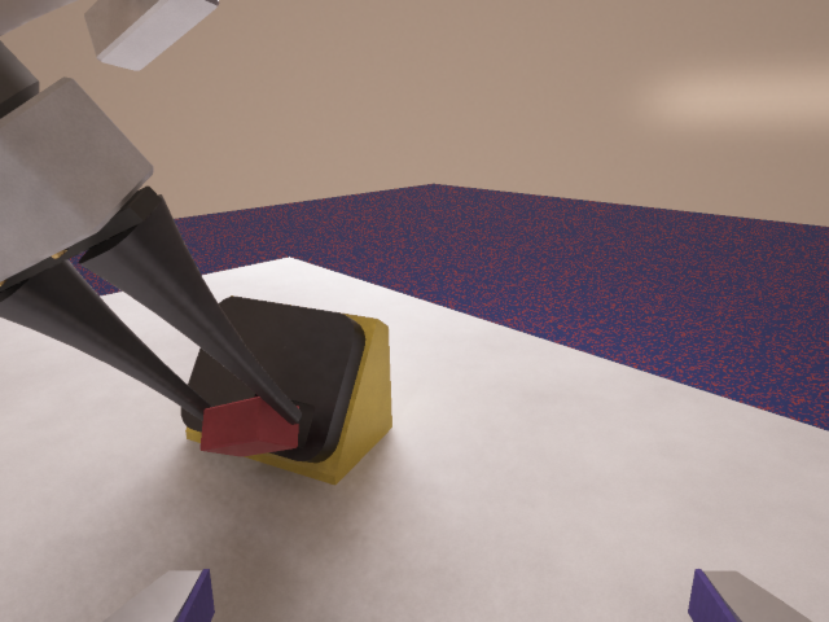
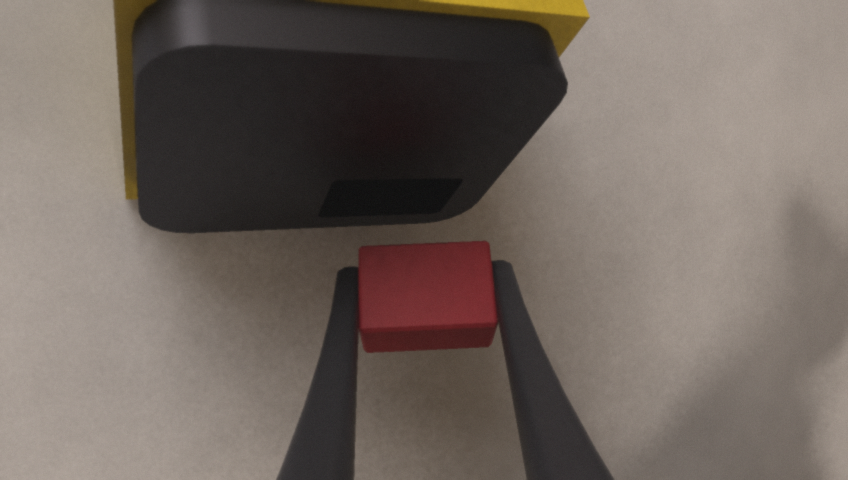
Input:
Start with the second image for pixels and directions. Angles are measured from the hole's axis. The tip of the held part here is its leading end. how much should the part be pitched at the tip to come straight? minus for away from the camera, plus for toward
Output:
+4°
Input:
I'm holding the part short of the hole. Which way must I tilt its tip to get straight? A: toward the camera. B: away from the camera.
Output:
A
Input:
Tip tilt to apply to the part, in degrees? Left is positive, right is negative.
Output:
+9°
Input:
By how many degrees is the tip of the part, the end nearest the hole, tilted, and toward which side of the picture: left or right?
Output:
9° to the right
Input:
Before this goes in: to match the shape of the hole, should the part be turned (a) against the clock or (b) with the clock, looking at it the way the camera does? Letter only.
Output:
b
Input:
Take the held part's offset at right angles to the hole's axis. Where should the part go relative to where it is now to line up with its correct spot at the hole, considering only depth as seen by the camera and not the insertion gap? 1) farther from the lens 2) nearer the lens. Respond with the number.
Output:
2
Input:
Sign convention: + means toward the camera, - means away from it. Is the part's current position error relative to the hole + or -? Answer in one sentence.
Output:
The error is -.
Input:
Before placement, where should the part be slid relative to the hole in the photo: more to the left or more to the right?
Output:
It should be slid more to the left.
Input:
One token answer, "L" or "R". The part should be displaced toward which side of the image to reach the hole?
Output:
L
